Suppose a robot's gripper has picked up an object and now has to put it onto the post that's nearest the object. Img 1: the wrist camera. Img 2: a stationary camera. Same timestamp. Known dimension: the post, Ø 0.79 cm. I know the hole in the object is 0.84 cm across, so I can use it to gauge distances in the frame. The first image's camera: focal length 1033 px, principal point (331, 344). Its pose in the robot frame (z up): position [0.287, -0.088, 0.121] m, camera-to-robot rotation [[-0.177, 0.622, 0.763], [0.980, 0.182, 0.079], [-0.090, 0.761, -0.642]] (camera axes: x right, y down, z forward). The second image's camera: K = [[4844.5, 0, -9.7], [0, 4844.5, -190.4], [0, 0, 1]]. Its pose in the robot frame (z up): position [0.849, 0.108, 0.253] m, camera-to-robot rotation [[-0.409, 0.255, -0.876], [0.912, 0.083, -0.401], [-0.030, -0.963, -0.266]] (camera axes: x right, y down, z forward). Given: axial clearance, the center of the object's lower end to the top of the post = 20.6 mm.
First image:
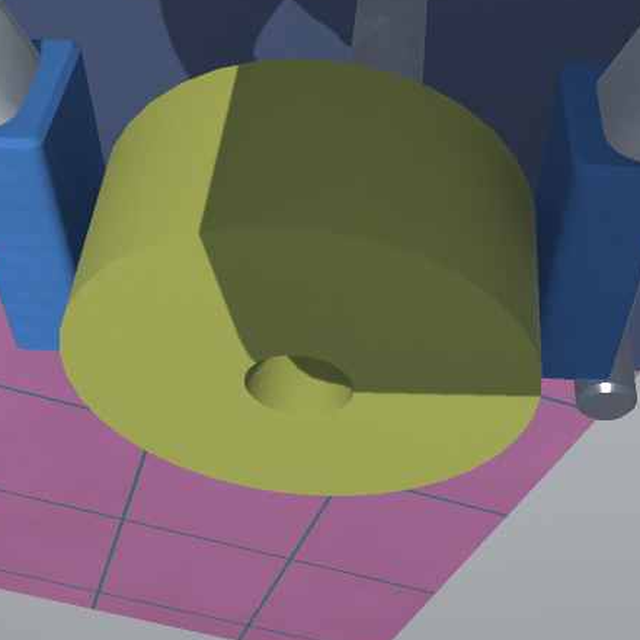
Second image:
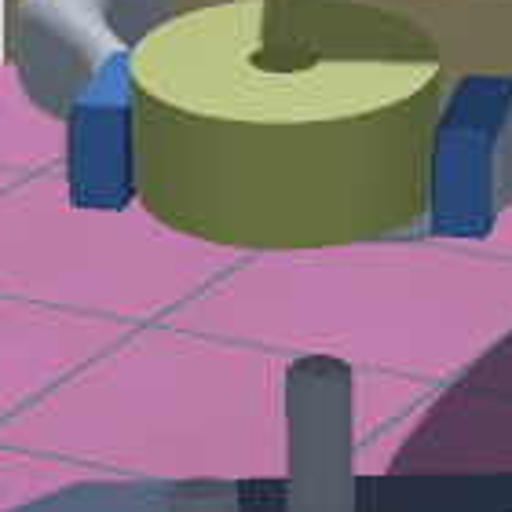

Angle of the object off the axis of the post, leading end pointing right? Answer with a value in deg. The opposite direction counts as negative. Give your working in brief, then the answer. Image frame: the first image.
Leading end at (318, 227)
10 mm back along its center line: (306, 322)
If it were straight, that would be at (305, 315)
The difference has a component of 1.7 px right
At about 12.71 px/mm, that's 1.7 / 12.71 = 0.1 mm
Its back end leans asin(0.1 / 10) = 1° that way, so its leading end points left
=> -1
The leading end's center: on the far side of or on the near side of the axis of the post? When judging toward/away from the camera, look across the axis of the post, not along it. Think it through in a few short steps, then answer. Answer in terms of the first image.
The first image: leading end at (318, 227), post at (380, 122)
The second image: leading end at (288, 183), post at (318, 364)
Let g be the gap along the axis, d the offset away from the first image's camera, and s the offset to the right in the first image
s ≈ -4.6 mm
In the first image it looks 9.1 mm out along the axis: 0.61 g + 0.79 d + 0.03 s = 9.1
In the second image it looks 21.1 mm out along the axis: 0.93 g - 0.36 d - 0.1 s = 21.1
Solving: g = 20.6 mm, d = -4.2 mm
=> near side
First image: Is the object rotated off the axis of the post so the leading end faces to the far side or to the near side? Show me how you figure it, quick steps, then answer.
If it were straight, the object would be seen about 44° from end-on
It's seen about 49° from end-on
Its back end leans 49 - 44 = 5° to the far side, so its leading end points to the near side
=> near side
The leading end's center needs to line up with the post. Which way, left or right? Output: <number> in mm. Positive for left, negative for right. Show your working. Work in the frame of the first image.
Leading end at (318, 227), post at (380, 122)
Gap along the axis ≈ 20.6 mm
Pushed straight on, it lands at (338, 81)
Its miss has a component of 46.4 px left
Scale that way ≈ 10.11 px/mm
Offset = 46.4 / 10.11 = 4.6 mm
=> -4.6
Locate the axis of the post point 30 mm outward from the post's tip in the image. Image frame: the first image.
(359, 350)
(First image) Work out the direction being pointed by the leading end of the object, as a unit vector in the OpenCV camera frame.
[0.08, -0.82, 0.57]
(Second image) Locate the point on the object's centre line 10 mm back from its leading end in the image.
(286, 106)
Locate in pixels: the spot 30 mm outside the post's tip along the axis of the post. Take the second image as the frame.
(315, 123)
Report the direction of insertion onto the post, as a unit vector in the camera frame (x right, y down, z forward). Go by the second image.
[0.03, 0.96, 0.27]
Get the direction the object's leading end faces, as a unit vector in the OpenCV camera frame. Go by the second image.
[0.04, 0.94, 0.35]
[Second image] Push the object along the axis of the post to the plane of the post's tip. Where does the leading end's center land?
(290, 347)
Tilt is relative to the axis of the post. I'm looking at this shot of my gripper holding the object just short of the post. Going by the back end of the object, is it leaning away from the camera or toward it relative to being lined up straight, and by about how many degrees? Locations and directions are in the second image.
Toward the camera, 5°
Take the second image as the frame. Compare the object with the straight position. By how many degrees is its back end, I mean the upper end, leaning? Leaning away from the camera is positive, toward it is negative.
-5°
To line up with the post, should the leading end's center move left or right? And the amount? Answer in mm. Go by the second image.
right, 3.3 mm
